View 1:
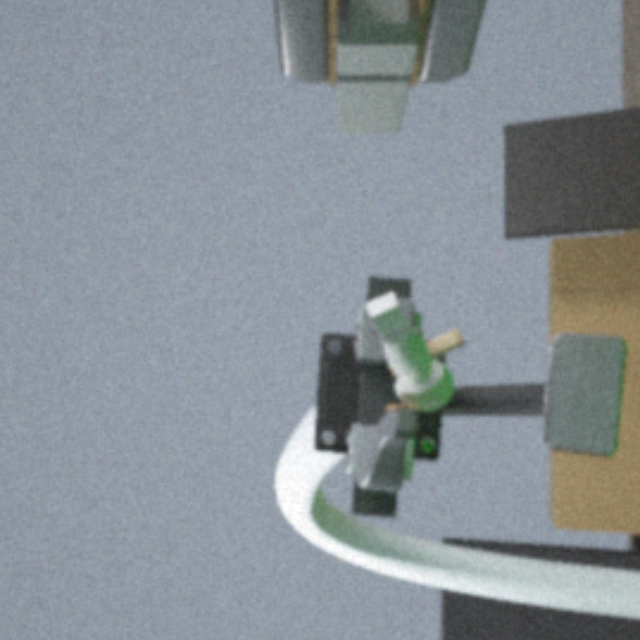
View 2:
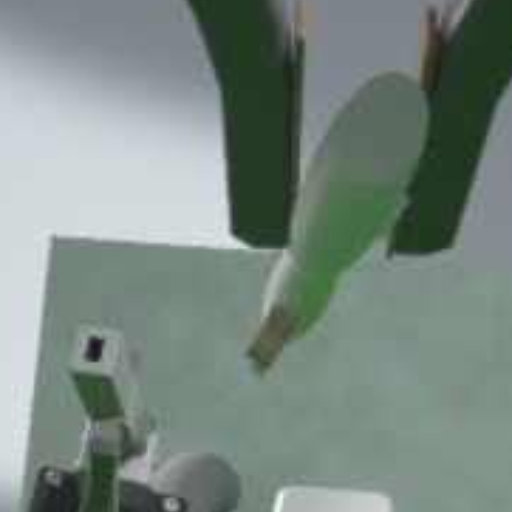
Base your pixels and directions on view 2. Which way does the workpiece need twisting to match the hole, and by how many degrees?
Counterclockwise, 22°
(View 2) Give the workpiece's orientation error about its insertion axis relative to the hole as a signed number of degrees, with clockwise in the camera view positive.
22°
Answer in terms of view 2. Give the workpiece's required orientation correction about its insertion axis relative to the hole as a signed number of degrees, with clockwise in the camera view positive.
-22°
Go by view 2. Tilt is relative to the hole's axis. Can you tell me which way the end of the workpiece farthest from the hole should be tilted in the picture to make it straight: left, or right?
Left
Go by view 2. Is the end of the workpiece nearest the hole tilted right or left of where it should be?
left
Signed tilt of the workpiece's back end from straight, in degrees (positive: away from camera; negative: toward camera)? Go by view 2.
-21°
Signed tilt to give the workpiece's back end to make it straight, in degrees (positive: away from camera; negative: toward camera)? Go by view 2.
+21°
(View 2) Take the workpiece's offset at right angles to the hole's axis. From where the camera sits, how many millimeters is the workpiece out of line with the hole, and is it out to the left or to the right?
29 mm, to the right
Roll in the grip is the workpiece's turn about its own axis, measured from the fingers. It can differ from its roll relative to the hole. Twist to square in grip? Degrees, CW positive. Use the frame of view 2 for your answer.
-28°
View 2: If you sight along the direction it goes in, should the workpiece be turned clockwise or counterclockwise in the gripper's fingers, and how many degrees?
Counterclockwise, 28 degrees
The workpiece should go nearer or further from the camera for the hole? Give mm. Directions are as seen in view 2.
Further, 12 mm.
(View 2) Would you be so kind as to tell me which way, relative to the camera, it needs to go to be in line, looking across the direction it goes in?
Away from the camera
